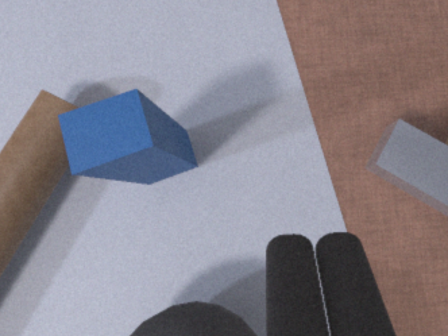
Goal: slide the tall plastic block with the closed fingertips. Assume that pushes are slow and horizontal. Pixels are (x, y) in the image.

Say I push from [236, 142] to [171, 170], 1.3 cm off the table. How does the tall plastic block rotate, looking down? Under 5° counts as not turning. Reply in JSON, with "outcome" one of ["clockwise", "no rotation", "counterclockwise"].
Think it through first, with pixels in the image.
In the image, it goes mostly left.
The center of mass is at [144, 147]. Projected to the push's height, it's at [162, 154].
The push's line passes below the center of mass.
Pushing left, below the center of mass, turns it clockwise.
Answer: {"outcome": "clockwise"}
